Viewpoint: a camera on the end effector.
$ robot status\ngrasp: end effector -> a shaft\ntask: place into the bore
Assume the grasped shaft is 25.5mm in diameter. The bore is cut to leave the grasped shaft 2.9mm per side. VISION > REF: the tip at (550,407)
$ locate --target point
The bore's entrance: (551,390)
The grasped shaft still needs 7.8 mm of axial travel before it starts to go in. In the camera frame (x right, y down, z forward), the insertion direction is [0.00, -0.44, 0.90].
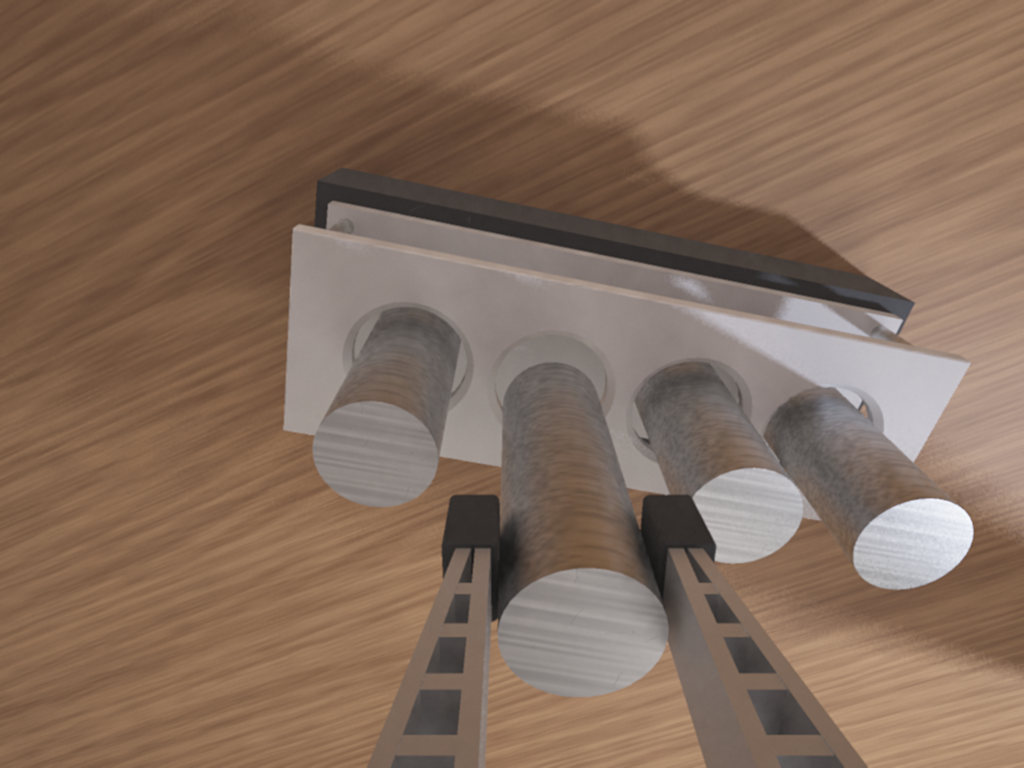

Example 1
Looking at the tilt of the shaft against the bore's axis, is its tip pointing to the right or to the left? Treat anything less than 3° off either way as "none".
none

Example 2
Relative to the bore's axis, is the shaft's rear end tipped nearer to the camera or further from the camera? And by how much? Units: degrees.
2° nearer

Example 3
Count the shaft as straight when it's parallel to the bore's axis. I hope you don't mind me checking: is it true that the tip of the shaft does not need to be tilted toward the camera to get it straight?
No
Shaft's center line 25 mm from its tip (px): (557,454)
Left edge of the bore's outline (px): (495,397)
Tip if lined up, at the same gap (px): (553,403)
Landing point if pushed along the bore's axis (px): (549,393)
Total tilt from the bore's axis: 2°
